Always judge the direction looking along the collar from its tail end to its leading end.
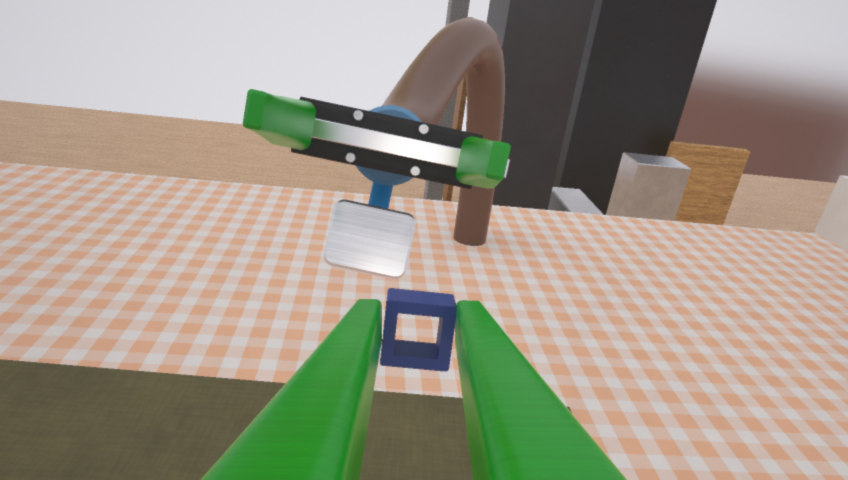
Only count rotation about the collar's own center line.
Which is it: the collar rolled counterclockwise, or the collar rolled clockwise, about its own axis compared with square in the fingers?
clockwise

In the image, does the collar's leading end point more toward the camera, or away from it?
away
